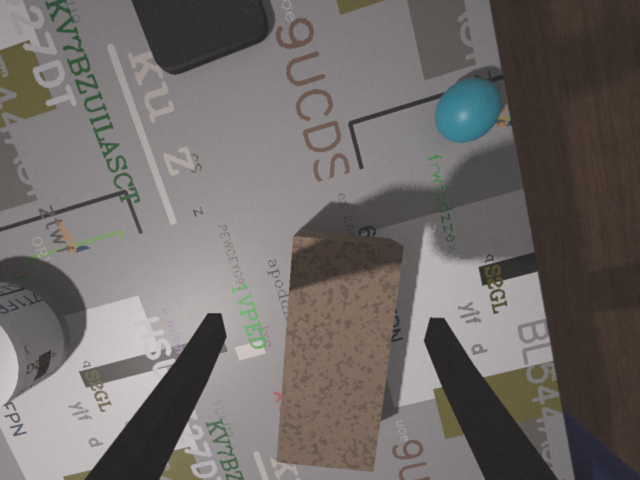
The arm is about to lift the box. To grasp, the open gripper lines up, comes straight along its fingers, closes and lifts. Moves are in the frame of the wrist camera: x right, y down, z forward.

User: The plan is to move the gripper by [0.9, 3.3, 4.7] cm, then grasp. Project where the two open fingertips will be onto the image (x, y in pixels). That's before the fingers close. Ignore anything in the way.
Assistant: [261, 351] and [412, 355]

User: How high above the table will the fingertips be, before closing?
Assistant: 1.9 cm

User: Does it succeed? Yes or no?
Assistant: Yes

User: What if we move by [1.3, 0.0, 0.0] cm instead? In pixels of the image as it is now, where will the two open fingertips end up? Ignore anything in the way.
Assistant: [249, 325] and [452, 329]

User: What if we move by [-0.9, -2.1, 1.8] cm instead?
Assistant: [219, 278] and [397, 281]

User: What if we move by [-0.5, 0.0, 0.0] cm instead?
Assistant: [214, 325] and [416, 329]

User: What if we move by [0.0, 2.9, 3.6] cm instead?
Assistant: [244, 351] and [403, 355]

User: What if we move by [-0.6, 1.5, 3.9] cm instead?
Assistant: [237, 329] and [394, 332]

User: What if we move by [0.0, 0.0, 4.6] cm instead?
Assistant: [248, 304] and [399, 306]

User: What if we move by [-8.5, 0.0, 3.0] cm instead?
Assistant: [107, 310] and [271, 313]

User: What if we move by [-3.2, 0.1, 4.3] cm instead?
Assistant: [200, 306] and [353, 309]
